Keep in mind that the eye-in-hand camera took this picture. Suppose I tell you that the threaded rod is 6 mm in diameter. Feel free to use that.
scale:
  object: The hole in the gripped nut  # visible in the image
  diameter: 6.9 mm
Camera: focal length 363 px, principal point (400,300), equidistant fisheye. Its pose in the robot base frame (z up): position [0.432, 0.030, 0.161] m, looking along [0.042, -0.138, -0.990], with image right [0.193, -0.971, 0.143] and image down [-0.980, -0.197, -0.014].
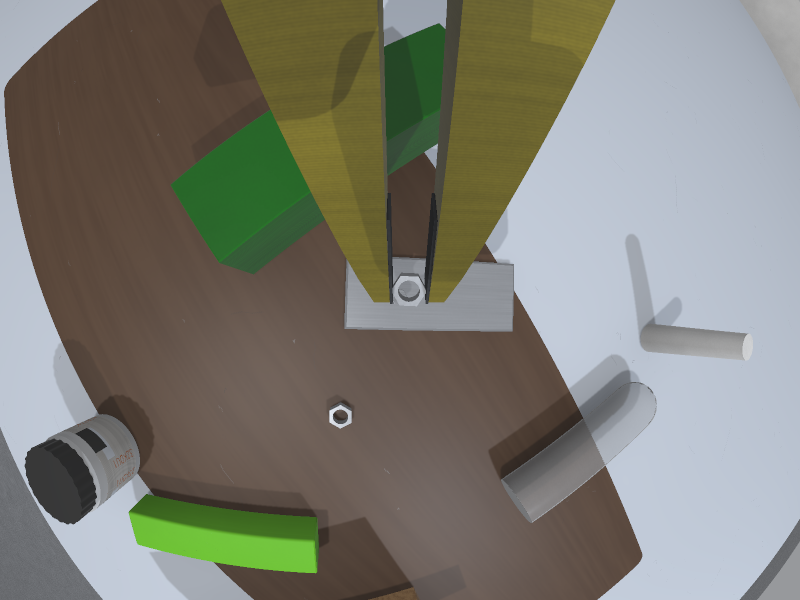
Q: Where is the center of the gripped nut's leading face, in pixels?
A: (408,287)

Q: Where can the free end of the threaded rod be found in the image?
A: (399,296)

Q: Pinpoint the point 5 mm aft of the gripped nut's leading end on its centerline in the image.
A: (408,291)

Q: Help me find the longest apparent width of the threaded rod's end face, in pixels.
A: 15

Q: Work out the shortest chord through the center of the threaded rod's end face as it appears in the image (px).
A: 15

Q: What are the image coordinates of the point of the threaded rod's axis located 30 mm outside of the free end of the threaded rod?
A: (412,293)

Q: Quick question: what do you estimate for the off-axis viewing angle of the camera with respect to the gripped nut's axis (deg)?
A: 14

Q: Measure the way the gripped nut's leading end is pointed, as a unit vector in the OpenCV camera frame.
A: [0.03, -0.28, 0.96]

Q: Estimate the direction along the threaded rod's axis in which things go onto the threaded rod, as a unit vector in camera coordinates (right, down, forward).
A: [-0.14, 0.01, 0.99]

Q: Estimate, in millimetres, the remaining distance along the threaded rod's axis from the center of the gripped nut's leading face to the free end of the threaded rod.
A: Unclear when looking along the axis: about 13 to 28 mm. A look from the side would settle it.

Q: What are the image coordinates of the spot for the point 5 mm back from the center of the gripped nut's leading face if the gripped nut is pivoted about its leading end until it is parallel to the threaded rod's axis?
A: (411,286)

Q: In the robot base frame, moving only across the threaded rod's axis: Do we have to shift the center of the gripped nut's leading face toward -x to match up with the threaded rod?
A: Yes

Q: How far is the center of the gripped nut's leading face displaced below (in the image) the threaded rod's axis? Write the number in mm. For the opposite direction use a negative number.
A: -2

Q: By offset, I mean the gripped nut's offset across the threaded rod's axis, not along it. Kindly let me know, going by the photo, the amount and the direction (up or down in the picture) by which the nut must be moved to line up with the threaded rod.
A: Down, 2 mm

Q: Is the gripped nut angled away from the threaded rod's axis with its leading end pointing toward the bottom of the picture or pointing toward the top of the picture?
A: Up

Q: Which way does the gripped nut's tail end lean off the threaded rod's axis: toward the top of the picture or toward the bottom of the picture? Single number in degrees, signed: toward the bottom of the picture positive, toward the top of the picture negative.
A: 17

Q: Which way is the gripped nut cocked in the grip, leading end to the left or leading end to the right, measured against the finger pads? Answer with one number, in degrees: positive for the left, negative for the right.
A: -1

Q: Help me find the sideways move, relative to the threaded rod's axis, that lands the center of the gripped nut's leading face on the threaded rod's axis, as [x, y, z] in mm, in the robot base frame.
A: [-2.4, -0.4, 0.0]

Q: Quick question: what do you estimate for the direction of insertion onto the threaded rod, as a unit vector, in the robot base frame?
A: [0.00, 0.00, -1.00]

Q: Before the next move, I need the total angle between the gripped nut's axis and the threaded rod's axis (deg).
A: 20
